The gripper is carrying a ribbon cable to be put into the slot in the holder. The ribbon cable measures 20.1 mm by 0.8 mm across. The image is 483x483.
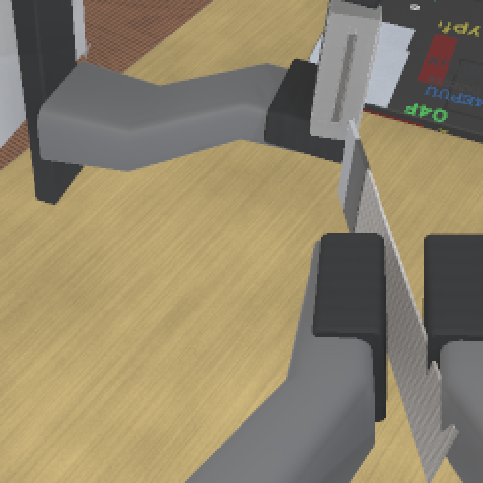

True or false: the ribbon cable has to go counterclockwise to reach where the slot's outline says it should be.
False.
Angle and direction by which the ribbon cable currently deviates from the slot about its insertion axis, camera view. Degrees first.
4° counterclockwise
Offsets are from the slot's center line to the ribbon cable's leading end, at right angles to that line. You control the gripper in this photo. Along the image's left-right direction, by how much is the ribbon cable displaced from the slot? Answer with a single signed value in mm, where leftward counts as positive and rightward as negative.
-1.4 mm
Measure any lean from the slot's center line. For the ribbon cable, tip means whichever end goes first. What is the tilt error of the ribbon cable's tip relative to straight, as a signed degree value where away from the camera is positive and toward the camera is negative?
-11°
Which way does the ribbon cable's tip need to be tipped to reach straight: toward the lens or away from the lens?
Away from the lens, by 11°.
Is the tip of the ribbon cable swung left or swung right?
It's swung left.
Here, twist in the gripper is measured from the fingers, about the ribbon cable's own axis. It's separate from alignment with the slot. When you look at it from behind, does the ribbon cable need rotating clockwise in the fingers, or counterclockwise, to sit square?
counterclockwise
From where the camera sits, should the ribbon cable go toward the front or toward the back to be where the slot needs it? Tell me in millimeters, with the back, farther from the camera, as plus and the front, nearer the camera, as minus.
-2.2 mm
